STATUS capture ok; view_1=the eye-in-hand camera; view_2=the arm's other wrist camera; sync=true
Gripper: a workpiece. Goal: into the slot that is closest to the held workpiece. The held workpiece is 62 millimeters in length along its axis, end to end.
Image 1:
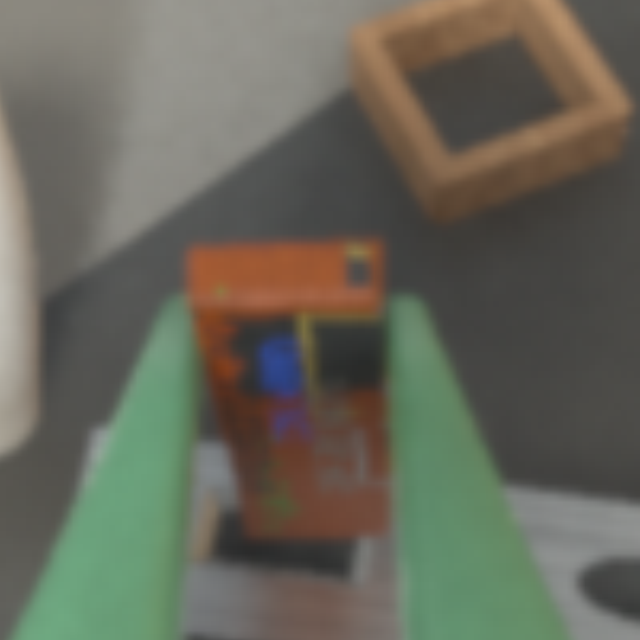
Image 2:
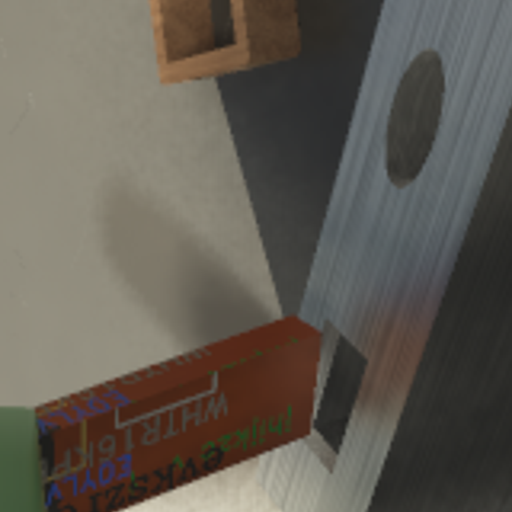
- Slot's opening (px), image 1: [284, 536]
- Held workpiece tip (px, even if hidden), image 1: [319, 515]
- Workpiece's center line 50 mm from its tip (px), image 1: [292, 328]
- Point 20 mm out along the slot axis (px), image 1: [279, 454]
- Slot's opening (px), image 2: [329, 397]
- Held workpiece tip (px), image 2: [306, 373]
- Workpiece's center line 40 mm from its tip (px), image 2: [55, 469]
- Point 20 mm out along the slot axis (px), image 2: [201, 430]
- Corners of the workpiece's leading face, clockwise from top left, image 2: [302, 321], [322, 333], [311, 424], [292, 411]
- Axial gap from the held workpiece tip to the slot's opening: 4 mm
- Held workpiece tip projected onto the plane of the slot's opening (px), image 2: [329, 368]
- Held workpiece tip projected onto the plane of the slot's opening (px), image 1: [320, 529]

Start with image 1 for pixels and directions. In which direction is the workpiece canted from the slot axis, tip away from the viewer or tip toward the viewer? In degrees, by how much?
Away, 7°

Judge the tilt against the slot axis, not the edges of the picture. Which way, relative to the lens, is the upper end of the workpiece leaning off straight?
Toward the lens

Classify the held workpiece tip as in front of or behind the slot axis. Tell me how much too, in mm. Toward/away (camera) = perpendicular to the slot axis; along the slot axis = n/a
Behind, 1 mm

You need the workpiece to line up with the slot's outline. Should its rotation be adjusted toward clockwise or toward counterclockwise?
It should be adjusted toward clockwise.

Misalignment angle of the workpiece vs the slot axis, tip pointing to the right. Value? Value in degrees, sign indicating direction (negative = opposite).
3

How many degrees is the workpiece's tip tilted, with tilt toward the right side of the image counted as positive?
3°
